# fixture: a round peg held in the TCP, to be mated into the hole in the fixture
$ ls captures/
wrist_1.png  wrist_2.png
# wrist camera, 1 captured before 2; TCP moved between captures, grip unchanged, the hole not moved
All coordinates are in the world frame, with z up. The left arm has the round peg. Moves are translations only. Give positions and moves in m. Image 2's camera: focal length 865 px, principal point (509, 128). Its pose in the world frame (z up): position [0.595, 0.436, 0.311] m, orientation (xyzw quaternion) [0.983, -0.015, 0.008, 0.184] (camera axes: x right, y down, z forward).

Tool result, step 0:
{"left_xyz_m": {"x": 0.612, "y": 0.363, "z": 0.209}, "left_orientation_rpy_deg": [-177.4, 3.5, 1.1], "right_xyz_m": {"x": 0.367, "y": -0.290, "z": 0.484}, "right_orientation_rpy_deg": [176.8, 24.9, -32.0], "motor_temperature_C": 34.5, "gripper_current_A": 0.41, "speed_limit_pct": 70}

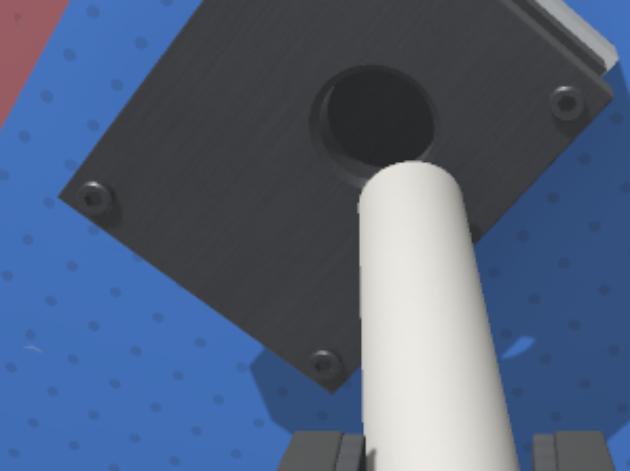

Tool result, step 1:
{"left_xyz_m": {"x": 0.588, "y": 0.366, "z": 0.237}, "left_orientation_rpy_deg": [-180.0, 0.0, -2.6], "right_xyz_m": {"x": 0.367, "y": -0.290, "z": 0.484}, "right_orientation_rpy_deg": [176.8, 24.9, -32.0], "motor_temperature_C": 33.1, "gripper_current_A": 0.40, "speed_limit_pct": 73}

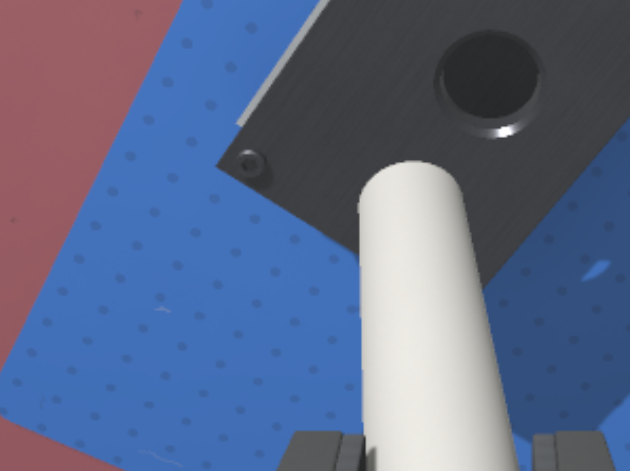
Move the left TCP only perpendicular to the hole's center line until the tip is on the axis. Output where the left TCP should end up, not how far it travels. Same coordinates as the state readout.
{"x": 0.601, "y": 0.376, "z": 0.237}
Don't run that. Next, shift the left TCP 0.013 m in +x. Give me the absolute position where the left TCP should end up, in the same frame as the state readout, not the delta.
{"x": 0.601, "y": 0.366, "z": 0.237}
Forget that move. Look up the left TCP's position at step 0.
{"x": 0.612, "y": 0.363, "z": 0.209}
